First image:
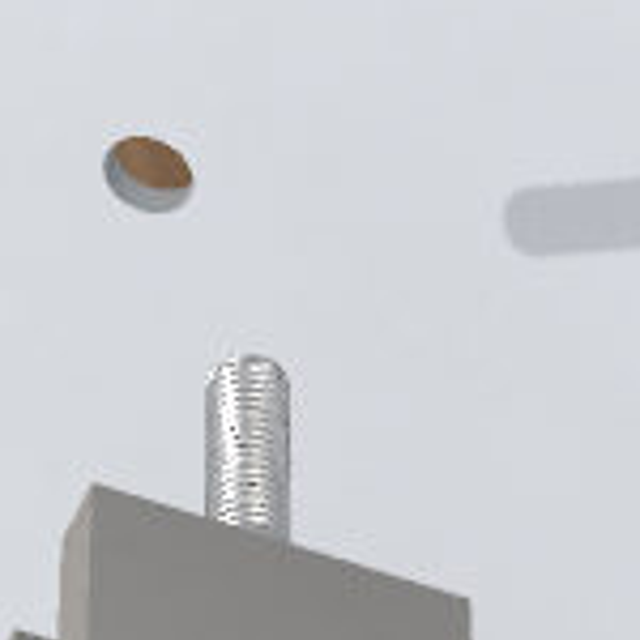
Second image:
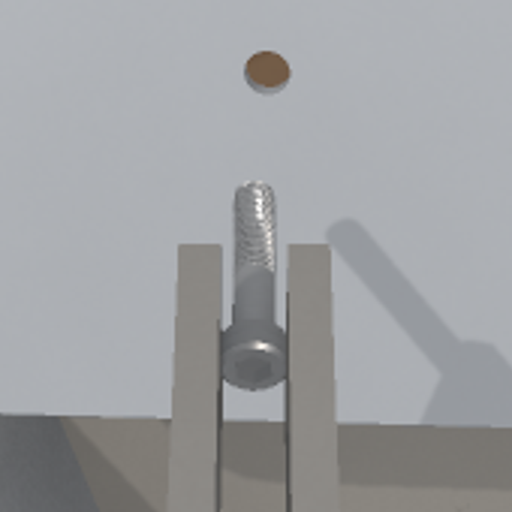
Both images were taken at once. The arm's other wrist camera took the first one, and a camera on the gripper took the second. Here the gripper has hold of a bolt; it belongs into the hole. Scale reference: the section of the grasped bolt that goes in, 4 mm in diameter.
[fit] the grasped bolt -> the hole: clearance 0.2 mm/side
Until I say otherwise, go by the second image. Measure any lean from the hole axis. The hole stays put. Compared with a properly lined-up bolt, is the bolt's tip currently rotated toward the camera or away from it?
The tip is rotated 12° toward the camera.
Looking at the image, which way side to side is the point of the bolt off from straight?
Left
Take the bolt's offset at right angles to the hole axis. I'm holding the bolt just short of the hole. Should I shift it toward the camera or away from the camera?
I should shift it toward the camera.
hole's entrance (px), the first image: (148, 175)
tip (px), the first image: (247, 384)
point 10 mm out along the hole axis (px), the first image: (89, 308)
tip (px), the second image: (254, 195)
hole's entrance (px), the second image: (267, 73)
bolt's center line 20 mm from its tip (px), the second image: (253, 347)
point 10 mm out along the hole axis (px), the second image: (256, 118)
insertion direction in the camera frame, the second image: [0.12, -0.61, 0.78]
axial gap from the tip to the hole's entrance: 9.5 mm
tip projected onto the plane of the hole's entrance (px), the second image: (264, 150)
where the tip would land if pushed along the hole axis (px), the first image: (298, 255)
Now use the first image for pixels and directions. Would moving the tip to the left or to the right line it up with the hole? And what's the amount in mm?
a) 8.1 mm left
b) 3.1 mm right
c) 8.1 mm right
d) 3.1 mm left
a
